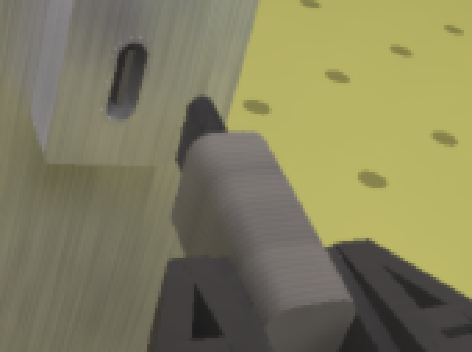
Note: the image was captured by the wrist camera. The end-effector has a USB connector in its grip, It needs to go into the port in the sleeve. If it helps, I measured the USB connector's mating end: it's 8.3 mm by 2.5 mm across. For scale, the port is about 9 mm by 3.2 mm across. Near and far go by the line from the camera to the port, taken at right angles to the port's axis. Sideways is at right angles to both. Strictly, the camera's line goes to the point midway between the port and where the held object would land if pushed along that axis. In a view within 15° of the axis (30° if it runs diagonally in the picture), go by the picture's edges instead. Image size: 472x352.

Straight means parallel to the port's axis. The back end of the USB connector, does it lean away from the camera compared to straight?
Yes

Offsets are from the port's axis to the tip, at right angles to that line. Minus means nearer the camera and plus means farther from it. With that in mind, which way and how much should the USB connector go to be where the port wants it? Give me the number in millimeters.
-2.4 mm

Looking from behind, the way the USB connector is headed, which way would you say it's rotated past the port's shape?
Counterclockwise.

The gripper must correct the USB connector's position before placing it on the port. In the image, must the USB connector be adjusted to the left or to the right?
To the left

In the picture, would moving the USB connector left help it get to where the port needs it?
Yes
